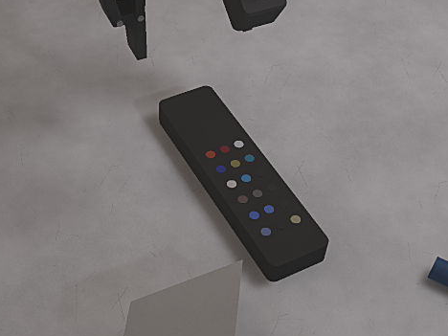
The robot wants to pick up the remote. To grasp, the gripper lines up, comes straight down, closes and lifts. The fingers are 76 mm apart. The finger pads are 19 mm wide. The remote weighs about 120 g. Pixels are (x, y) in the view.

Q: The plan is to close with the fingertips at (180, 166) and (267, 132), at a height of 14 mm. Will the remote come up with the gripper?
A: Yes.
